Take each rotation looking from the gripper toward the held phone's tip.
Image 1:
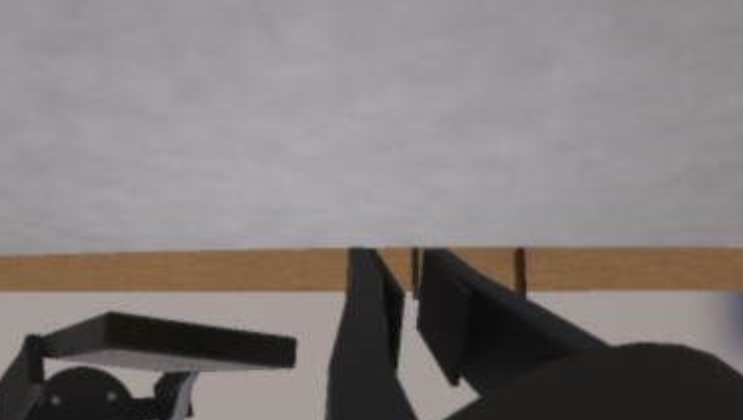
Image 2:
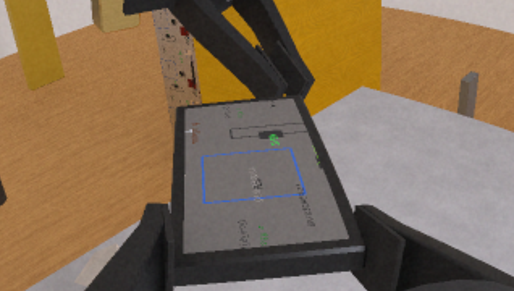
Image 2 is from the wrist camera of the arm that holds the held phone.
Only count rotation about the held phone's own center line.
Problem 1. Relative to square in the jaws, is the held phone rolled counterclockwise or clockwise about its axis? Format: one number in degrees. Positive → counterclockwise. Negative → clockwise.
+10
